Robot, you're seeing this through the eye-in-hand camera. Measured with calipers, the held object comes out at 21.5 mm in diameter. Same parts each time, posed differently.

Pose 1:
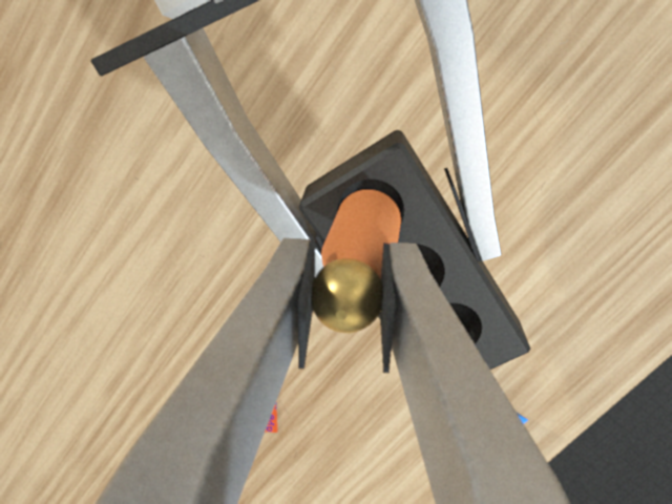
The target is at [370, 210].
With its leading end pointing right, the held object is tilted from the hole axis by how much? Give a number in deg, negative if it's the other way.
5
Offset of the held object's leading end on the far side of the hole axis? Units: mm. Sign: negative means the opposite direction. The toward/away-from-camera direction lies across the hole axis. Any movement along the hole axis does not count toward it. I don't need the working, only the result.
-0.6
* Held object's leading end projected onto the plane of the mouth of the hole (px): [369, 209]

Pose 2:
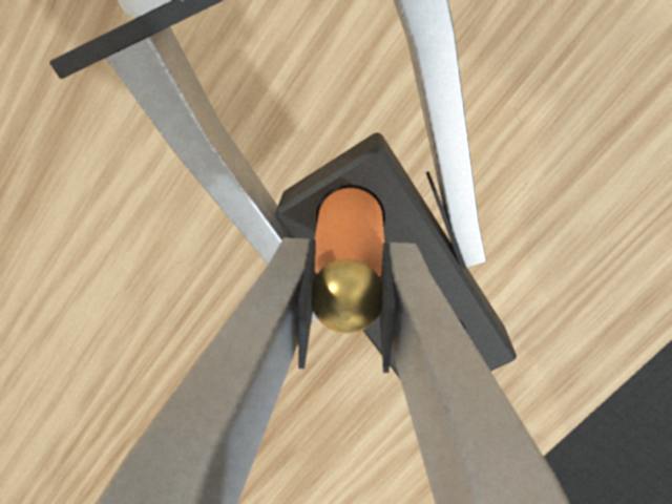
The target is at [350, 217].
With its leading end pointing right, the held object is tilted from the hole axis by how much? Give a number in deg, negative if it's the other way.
0
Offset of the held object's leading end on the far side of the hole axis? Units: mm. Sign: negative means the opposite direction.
0.0
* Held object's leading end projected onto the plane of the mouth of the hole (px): [350, 217]

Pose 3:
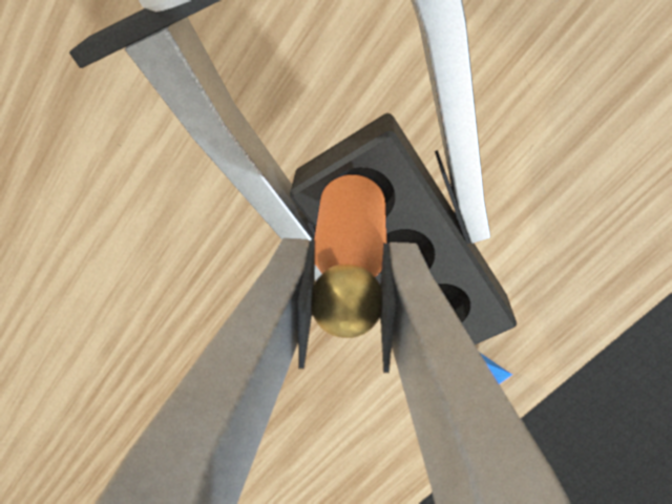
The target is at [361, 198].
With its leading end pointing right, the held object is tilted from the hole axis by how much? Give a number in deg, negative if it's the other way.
1
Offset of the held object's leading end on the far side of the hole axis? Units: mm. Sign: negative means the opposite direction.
-3.5
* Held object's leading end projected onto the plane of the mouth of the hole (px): [353, 188]

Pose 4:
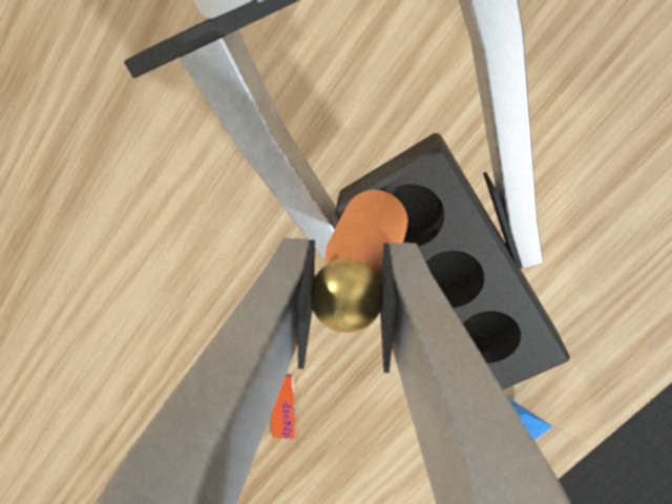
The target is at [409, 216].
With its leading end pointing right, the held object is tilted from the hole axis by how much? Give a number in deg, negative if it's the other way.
8
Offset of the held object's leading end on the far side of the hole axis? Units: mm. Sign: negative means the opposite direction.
-1.2
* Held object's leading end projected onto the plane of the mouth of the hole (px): [375, 215]

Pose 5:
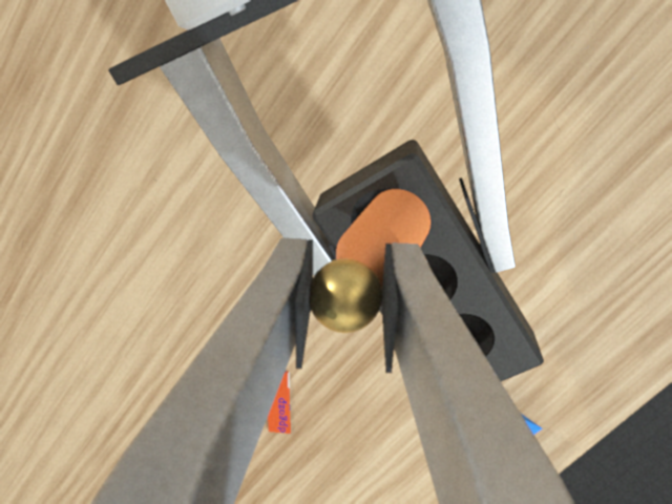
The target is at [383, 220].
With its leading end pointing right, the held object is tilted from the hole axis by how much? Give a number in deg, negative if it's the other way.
15
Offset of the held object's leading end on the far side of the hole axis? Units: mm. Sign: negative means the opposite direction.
-4.9
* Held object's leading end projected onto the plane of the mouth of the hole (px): [399, 209]

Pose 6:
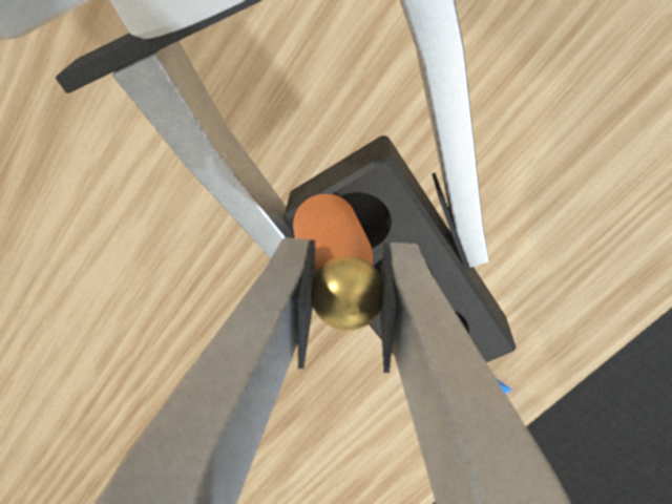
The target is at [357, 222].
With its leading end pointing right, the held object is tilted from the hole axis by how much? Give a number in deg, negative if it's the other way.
-9
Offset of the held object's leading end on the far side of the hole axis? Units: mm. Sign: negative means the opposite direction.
-0.7
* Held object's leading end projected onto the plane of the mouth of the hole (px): [325, 218]

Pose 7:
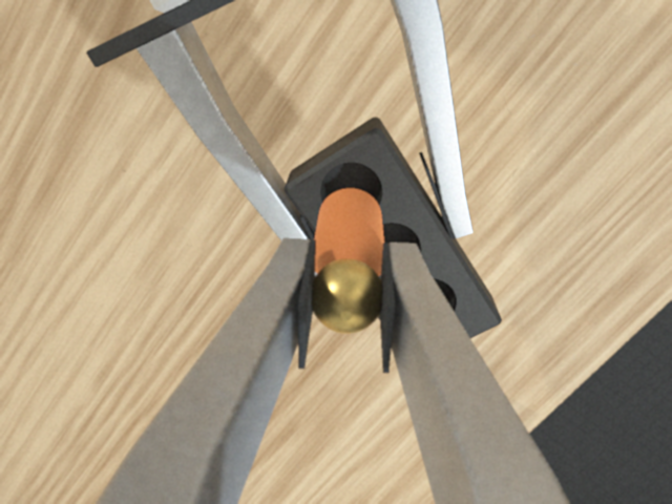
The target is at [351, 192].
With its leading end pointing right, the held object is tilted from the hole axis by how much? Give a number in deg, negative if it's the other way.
0
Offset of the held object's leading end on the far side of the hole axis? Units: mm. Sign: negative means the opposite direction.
-0.1
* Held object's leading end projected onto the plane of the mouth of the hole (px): [351, 192]

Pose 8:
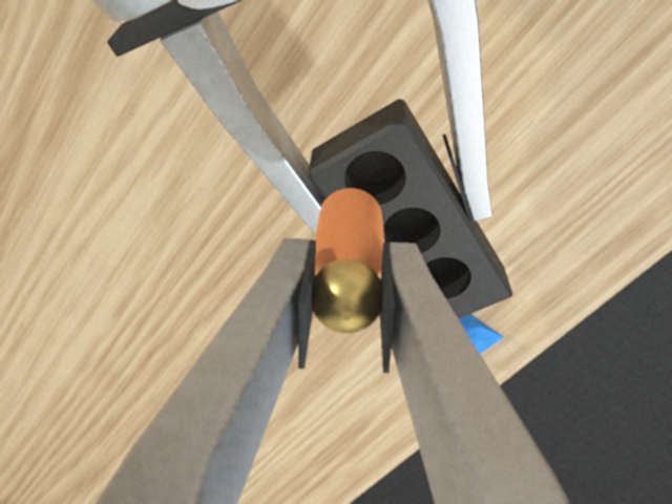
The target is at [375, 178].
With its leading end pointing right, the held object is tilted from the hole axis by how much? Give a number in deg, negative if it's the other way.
0
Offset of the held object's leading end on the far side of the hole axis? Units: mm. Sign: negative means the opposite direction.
-2.0
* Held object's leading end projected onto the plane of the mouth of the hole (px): [351, 174]
